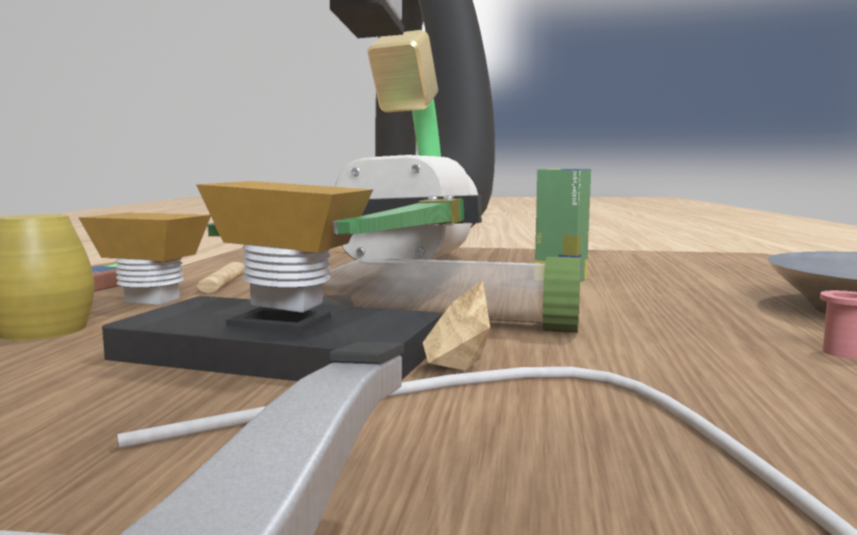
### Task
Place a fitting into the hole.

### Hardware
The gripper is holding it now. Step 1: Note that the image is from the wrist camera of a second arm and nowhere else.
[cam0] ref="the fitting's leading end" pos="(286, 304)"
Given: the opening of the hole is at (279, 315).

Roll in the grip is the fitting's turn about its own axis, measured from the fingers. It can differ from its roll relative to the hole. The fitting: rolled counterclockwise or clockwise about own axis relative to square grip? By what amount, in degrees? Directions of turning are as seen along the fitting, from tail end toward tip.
0°
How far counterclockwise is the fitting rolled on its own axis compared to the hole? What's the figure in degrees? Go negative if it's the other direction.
-1
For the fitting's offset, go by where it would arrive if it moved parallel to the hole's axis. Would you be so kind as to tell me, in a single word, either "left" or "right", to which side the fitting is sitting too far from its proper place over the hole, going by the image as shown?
right
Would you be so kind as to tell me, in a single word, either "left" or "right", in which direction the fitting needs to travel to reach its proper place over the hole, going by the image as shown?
left
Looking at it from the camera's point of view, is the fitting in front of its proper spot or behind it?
behind
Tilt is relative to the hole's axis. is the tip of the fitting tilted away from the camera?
yes
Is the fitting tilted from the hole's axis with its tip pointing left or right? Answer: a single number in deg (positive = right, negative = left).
-2
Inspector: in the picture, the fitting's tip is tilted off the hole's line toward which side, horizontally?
Left
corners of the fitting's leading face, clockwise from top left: (252, 305), (272, 297), (320, 304), (302, 312)
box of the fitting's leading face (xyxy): [252, 297, 320, 312]
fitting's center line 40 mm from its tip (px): (287, 202)
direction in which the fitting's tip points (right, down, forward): [-0.05, 0.98, 0.18]
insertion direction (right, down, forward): [0.00, 0.99, 0.16]
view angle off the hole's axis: 77°
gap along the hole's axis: 3 mm
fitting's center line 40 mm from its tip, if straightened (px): (283, 202)
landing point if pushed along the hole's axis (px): (287, 312)
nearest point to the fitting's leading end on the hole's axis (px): (279, 307)
